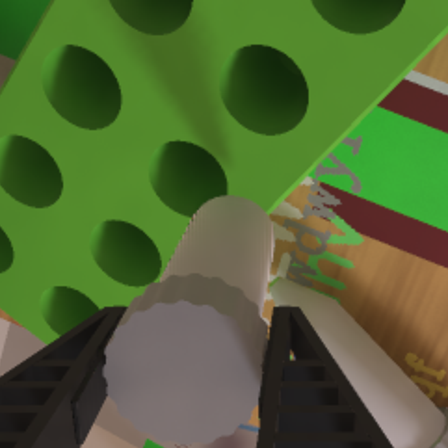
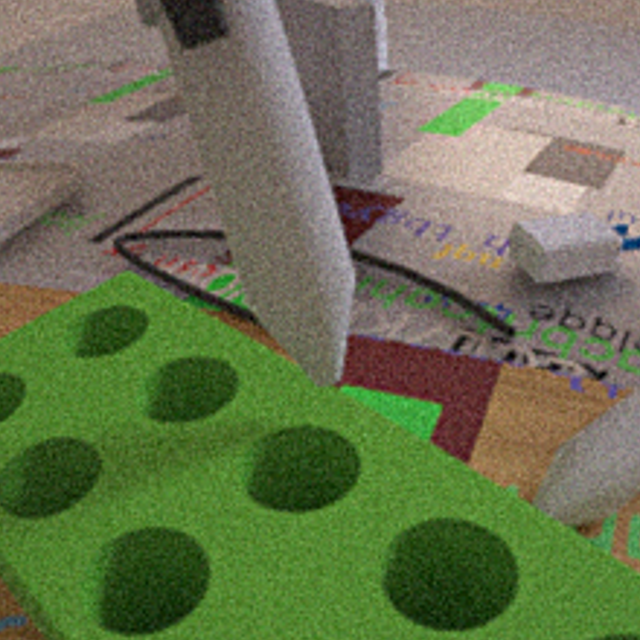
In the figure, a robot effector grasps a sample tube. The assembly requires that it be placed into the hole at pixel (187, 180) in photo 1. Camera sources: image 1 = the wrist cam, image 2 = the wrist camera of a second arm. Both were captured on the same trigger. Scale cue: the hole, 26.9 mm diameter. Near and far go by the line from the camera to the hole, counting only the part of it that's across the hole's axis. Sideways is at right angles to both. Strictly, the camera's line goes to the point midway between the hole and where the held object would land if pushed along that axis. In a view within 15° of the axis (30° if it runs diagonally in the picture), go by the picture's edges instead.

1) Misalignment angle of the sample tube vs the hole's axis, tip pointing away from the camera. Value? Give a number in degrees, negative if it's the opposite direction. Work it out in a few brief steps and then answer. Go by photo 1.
If it were straight, the sample tube would be seen about 38° from end-on
It's seen about 18° from end-on
Its rear end leans 38 - 18 = 20° toward the camera, so its tip points away from the camera
So: 20

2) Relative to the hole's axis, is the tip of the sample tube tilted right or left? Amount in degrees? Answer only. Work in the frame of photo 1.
Left, 4°

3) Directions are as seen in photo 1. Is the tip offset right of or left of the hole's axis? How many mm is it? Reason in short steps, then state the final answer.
Tip at x=239, y=214, hole at x=187, y=180
Gap along the axis ≈ 7.8 mm
Pushed straight in, it lands at x=248, y=202
Its miss has a component of 60.9 px right
Scale that way ≈ 3.27 px/mm
Offset = 60.9 / 3.27 = 18.6 mm
So: Right, 18.6 mm
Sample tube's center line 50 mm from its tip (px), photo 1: x=218, y=274
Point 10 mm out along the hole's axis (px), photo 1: x=174, y=195
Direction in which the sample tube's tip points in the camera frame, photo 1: [0.00, -0.35, 0.94]
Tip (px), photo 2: x=327, y=381
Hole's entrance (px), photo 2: x=299, y=466
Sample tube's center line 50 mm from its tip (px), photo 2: x=264, y=168
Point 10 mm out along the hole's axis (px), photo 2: x=295, y=432
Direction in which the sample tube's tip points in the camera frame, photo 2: [0.28, 0.86, 0.43]
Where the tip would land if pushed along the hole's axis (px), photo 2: x=329, y=407
